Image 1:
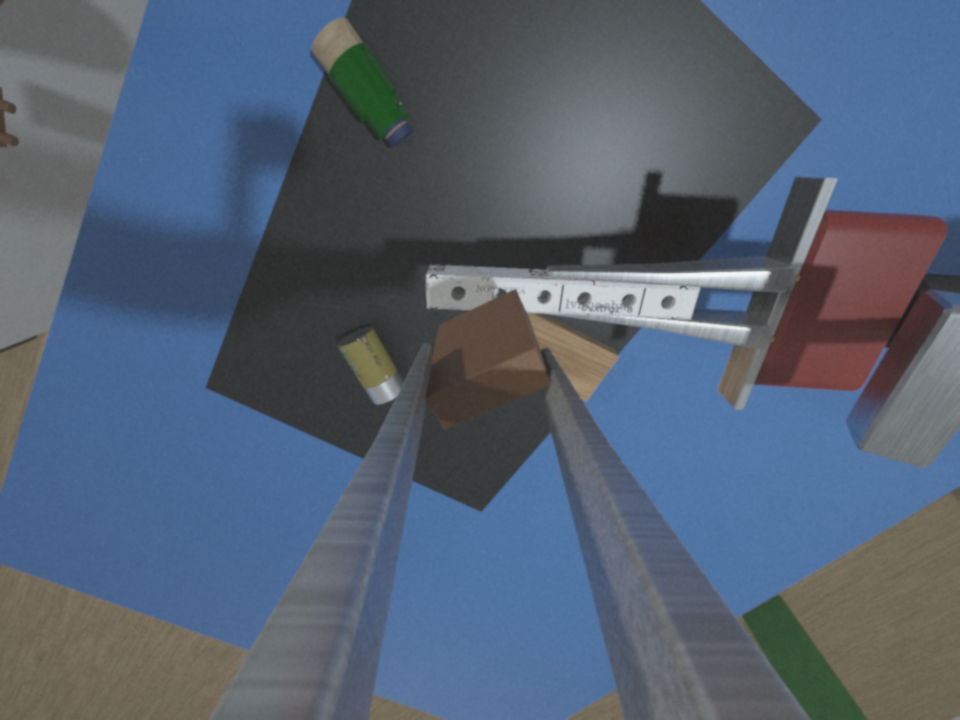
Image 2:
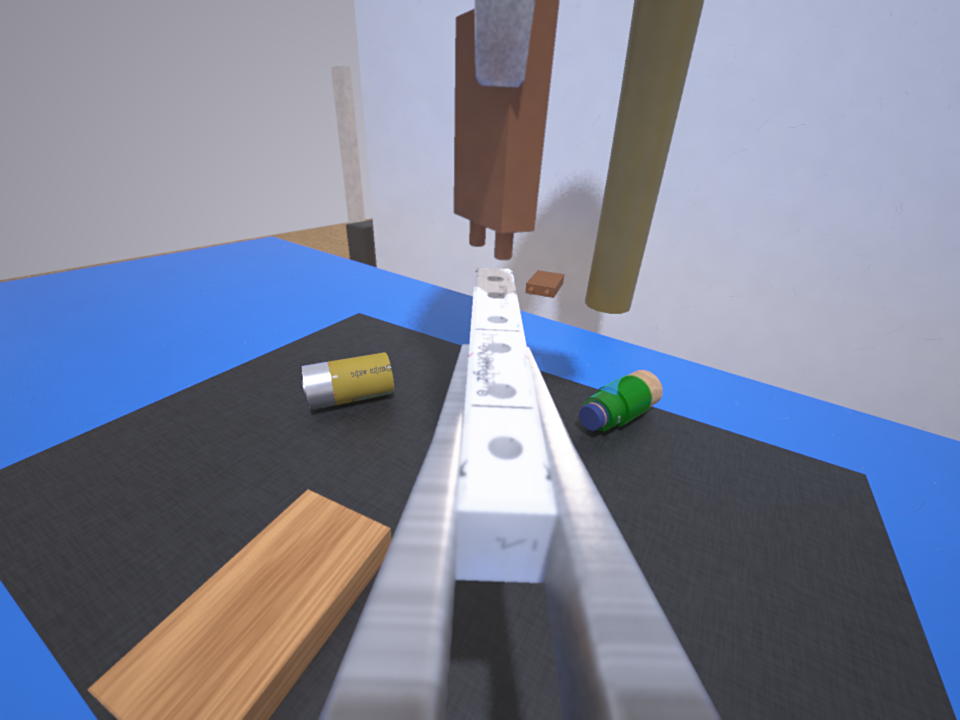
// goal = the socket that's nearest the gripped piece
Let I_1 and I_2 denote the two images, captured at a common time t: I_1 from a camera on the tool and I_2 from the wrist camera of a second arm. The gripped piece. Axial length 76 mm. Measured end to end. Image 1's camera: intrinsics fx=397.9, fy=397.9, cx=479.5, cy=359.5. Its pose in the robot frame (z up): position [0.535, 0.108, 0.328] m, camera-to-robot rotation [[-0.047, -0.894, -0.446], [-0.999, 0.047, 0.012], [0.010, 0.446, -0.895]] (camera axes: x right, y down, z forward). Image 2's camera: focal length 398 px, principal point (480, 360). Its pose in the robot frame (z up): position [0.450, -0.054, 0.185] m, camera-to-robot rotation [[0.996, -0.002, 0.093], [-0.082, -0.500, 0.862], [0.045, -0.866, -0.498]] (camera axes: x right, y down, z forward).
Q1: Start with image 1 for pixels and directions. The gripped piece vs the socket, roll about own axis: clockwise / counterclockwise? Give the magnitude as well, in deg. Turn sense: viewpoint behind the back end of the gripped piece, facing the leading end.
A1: Counterclockwise, 29.1°
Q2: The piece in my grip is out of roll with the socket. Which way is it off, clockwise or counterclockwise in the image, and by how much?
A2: Counterclockwise, by 29.1°.
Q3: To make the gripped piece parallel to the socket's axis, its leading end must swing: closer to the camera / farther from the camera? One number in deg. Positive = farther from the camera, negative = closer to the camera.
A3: 0.0
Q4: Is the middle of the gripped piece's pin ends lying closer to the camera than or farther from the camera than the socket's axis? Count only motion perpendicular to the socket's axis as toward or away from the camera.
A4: Farther
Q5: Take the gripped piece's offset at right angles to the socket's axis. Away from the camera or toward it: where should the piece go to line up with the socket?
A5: Toward it
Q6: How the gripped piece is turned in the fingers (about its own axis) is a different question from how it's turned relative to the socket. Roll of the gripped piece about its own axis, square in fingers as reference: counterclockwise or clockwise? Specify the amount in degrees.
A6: Counterclockwise, 29.1°
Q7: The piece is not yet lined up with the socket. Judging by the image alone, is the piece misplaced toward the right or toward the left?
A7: Toward the right
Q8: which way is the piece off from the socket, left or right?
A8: right
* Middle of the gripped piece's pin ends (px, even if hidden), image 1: (483, 311)
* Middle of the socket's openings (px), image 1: (479, 294)
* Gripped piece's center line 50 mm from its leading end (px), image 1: (485, 355)
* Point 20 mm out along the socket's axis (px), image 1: (479, 307)
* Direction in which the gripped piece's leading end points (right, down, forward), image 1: [-0.01, -0.45, 0.89]
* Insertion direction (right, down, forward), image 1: [-0.01, -0.45, 0.89]
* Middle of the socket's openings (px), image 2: (495, 286)
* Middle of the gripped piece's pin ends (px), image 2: (489, 251)
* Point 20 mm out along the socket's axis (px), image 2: (498, 239)
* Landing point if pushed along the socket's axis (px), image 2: (487, 287)
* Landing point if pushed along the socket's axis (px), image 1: (482, 301)
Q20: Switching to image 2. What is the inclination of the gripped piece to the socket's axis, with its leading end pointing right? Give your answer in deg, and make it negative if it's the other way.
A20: 0.0
